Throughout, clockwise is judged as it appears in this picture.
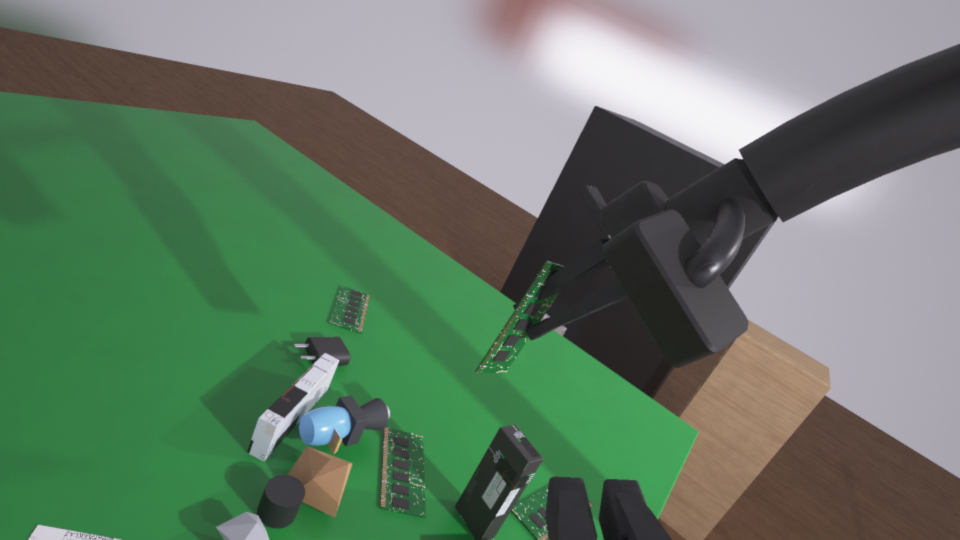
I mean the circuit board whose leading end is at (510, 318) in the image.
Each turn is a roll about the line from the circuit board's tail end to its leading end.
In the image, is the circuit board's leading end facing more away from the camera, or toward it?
toward

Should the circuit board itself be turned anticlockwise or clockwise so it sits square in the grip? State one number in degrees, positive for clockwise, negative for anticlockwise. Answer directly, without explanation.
+27

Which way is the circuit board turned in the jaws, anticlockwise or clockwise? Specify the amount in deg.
anticlockwise, 27°
